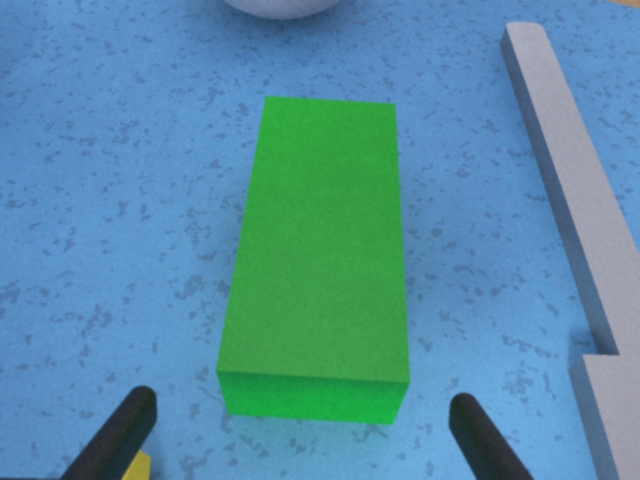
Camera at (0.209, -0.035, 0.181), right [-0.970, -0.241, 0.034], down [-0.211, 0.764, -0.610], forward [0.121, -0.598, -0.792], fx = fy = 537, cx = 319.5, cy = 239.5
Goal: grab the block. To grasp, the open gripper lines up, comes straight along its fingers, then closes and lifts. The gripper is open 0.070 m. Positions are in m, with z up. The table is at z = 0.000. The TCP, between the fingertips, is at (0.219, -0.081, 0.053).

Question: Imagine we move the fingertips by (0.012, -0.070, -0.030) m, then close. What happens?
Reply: It's held firmly, and lifts cleanly.

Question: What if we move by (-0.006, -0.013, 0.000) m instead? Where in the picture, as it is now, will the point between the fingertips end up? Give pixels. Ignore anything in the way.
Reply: (338, 364)

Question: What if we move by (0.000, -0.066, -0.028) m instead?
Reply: (350, 262)

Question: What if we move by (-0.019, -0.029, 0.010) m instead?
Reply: (407, 306)

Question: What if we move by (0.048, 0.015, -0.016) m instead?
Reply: (111, 440)

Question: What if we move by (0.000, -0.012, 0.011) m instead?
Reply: (317, 344)

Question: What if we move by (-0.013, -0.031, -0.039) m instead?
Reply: (363, 371)
